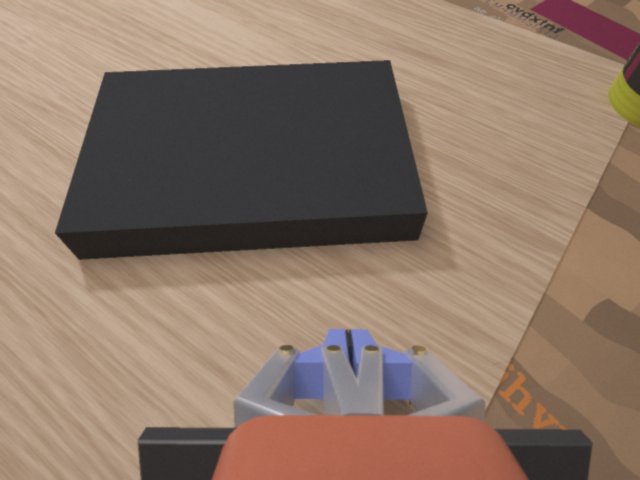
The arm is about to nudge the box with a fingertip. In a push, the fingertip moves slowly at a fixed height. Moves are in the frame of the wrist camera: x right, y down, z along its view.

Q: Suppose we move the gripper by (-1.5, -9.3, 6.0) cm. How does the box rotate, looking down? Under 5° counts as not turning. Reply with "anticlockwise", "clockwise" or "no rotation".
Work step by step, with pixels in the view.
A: The push goes from (347, 344) to (311, 136).
In the view, it goes mostly up.
The center of mass is at (249, 150). Projected to the push's height, it's at (251, 156).
The push's line passes right of the center of mass.
Pushing up, right of the center of mass, turns it counterclockwise.
Answer: anticlockwise

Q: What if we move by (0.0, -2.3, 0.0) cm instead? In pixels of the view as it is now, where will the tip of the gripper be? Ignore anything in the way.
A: (347, 282)

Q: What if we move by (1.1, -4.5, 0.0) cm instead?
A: (376, 224)

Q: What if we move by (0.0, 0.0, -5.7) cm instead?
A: (362, 398)

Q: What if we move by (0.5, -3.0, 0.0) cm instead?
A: (361, 265)

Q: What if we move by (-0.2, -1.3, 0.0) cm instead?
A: (342, 310)
